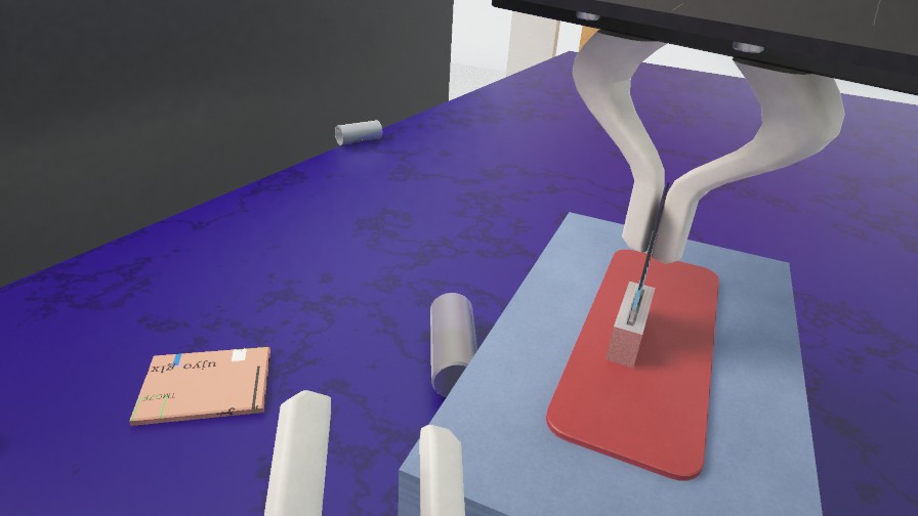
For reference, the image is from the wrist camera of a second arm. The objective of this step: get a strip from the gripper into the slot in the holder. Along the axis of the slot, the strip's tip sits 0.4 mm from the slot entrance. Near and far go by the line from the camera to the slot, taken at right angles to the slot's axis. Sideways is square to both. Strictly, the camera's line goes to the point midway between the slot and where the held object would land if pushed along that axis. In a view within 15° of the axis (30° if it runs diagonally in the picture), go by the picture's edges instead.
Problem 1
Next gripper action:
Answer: It's lined up and straight, so guide it straight in.
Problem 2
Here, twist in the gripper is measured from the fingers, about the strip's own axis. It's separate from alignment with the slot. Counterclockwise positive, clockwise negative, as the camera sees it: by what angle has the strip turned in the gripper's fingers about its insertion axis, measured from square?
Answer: 24°
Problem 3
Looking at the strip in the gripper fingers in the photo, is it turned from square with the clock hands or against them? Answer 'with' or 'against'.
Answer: against
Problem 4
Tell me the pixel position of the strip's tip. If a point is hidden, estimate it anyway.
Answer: (636, 304)
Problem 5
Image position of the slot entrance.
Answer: (635, 306)
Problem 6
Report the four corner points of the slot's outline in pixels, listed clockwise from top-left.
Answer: (637, 288), (643, 290), (633, 325), (626, 323)
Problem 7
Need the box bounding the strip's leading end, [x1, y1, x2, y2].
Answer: [629, 287, 642, 322]
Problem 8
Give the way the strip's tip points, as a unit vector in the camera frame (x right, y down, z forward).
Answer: [-0.06, 0.86, 0.50]
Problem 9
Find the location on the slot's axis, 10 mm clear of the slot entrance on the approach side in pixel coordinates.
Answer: (643, 275)
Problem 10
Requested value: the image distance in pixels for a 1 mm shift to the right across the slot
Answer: 3.8
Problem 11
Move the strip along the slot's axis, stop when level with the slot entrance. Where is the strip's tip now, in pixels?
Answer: (635, 305)
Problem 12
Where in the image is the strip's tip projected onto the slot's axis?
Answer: (635, 304)
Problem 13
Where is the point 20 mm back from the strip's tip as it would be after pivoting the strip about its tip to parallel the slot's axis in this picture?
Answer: (652, 240)
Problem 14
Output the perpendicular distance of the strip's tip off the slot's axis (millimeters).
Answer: 0.4 mm
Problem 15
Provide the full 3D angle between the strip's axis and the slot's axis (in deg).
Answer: 0°
